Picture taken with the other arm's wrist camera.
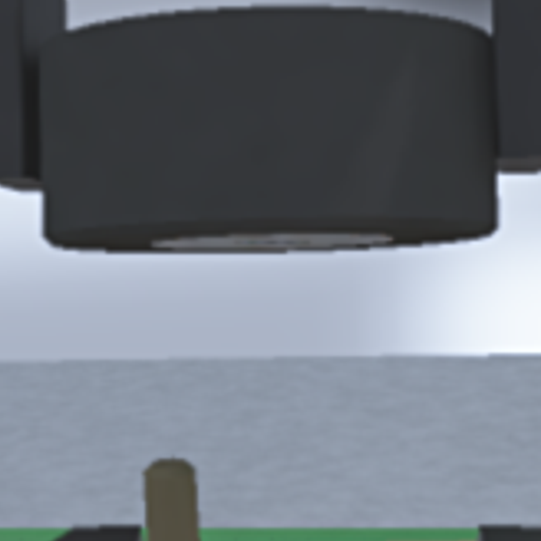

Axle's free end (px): [168, 462]
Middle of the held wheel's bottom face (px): [272, 242]
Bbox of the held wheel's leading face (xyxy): [42, 226, 500, 255]
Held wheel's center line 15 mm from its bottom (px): [268, 82]
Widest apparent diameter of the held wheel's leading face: 457 px
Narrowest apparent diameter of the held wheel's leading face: 26 px

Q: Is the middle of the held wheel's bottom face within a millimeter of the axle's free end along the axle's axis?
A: No
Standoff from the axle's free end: 21.0 mm
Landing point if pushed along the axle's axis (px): [283, 461]
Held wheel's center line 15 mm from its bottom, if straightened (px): [263, 80]

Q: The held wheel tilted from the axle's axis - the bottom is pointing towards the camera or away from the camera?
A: Towards

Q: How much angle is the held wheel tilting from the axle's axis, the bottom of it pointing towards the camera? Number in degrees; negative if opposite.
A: 12

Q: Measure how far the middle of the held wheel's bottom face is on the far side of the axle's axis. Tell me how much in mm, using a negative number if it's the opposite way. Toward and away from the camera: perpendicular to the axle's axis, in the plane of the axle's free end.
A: -2.2

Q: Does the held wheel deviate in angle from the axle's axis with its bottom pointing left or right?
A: Left

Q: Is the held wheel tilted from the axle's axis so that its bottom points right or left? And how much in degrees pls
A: Left, 2°
